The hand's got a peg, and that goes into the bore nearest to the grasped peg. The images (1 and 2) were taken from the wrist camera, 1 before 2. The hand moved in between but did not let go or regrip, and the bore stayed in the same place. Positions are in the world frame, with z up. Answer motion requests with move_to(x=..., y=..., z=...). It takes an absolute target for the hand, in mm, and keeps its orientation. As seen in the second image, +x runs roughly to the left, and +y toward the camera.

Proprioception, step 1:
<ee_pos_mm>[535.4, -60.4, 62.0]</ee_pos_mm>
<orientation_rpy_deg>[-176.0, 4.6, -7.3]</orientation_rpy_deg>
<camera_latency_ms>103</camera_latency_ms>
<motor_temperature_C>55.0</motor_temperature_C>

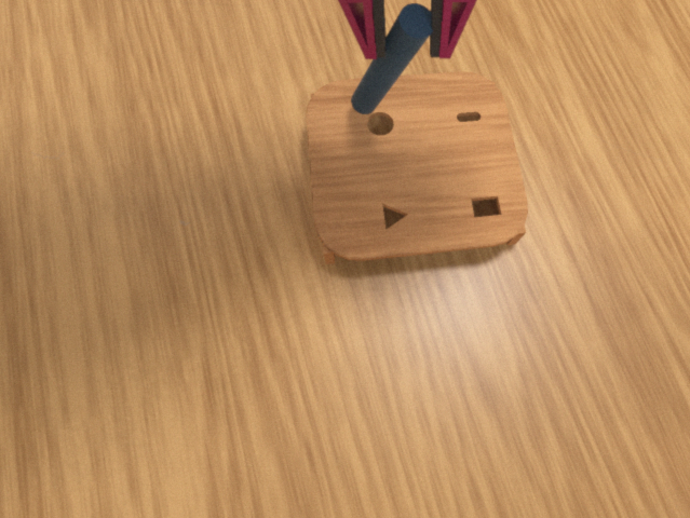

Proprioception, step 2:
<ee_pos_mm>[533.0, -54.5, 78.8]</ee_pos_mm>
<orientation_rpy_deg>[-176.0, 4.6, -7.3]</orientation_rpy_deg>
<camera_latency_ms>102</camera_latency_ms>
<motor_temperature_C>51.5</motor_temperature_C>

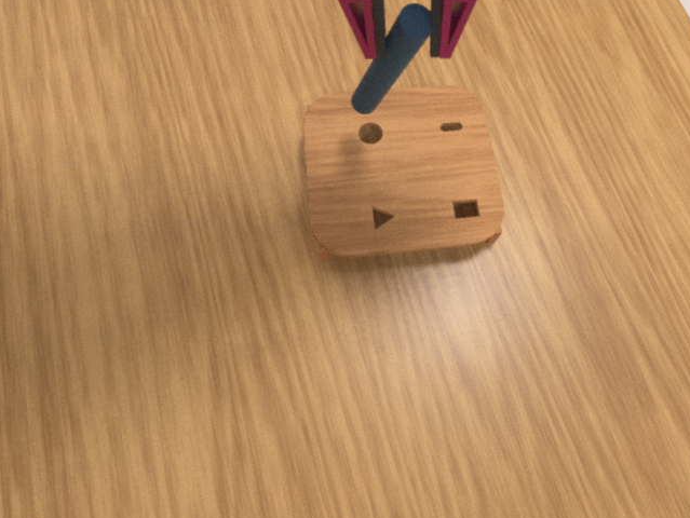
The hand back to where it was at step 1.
move_to(x=535.4, y=-60.4, z=62.0)
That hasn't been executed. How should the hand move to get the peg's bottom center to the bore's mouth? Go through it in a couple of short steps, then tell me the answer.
Now at [533.0, -54.5, 78.8]
Move by [-2.5, -1.1, -23.2]
x: 533.0 - 2.5 = 530.5
y: -54.5 - 1.1 = -55.6
z: 78.8 - 23.2 = 55.6
Answer: move_to(x=530.5, y=-55.6, z=55.6)
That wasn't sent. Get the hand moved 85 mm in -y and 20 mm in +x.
move_to(x=553.0, y=-139.5, z=78.8)
